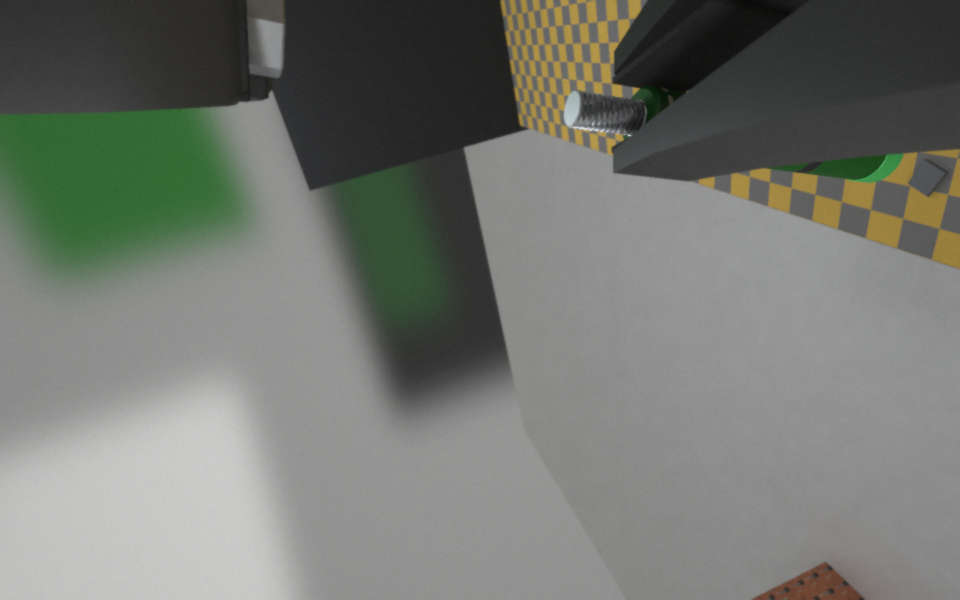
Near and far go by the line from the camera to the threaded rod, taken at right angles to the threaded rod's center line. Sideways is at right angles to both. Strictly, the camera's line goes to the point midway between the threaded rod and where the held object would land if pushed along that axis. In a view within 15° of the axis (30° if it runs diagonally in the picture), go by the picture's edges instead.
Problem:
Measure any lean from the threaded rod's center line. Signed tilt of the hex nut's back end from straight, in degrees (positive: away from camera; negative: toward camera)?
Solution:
-8°
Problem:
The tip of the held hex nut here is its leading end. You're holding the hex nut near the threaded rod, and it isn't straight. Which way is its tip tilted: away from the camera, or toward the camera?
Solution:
away
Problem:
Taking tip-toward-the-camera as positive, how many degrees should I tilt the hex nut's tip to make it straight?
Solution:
8 degrees
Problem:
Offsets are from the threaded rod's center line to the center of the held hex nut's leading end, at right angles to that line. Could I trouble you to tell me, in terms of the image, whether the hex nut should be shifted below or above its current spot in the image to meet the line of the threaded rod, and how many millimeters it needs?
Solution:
Below, 3.4 mm
